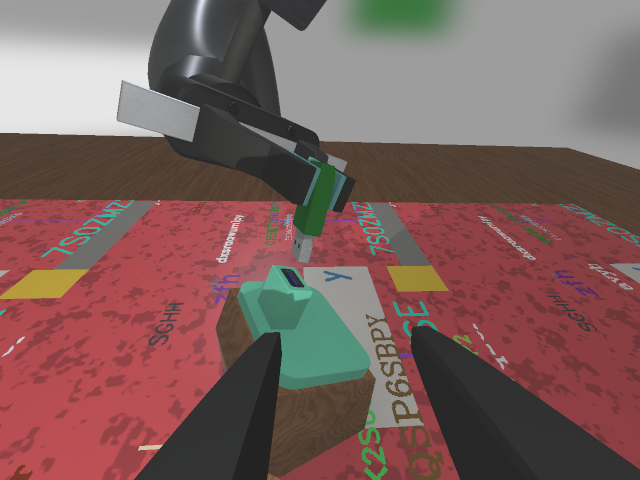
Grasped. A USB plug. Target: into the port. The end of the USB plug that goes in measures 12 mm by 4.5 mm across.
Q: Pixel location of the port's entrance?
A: [292, 277]

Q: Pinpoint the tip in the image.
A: [299, 257]

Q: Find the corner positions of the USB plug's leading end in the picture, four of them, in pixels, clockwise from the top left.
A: [290, 252], [299, 253], [308, 263], [298, 262]

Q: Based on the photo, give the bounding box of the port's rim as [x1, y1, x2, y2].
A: [282, 269, 302, 286]

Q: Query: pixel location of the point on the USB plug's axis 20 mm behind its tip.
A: [310, 211]

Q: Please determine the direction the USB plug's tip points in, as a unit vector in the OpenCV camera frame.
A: [-0.25, 0.94, 0.22]

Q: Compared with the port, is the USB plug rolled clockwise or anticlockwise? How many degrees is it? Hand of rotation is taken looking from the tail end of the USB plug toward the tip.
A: 11° clockwise

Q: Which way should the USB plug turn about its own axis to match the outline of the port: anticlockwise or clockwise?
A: Anticlockwise

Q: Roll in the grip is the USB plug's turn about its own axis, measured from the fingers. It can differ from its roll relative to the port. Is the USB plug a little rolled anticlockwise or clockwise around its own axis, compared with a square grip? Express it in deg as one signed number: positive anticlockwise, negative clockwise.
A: -17

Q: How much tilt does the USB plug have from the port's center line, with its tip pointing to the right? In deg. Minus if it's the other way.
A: 9

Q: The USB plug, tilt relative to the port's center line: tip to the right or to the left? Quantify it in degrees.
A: 9° right

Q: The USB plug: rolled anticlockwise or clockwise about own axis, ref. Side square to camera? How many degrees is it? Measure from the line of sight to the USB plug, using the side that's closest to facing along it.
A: 21° anticlockwise

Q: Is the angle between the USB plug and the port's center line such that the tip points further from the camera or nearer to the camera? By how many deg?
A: 5° nearer

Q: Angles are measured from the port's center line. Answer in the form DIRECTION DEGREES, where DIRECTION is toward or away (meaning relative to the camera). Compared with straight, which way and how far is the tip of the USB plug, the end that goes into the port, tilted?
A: toward 5

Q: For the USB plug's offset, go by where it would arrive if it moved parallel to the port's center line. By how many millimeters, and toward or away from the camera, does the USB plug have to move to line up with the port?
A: 5.0 mm away from the camera.

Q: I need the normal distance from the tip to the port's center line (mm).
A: 5.0

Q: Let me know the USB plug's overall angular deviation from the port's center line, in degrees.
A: 11
